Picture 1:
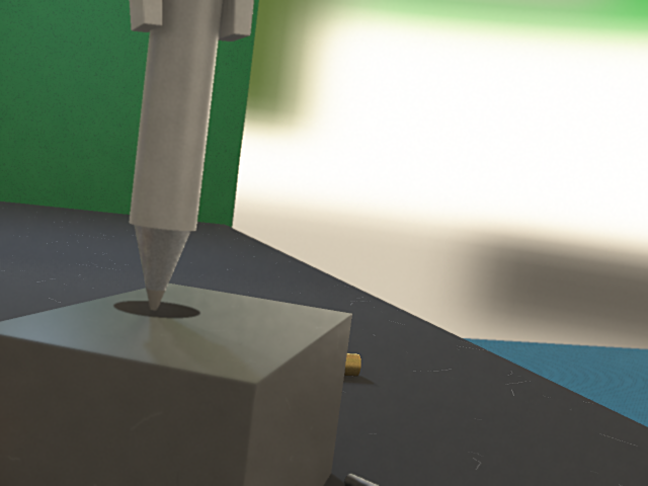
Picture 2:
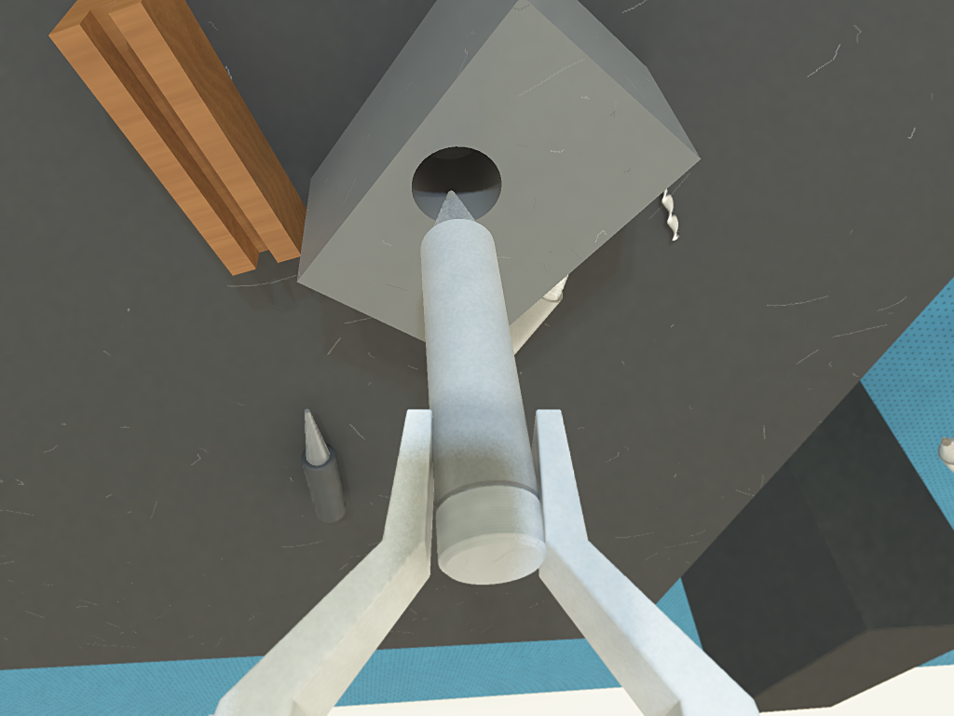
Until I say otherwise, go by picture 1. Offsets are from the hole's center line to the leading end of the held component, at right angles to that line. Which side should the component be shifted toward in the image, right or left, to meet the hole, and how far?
Right, 1.0 mm
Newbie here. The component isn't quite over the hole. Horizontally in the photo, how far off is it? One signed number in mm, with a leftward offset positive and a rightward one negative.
+1.0 mm
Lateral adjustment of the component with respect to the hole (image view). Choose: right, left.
Right
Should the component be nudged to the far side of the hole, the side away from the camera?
Yes
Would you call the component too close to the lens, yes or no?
Yes
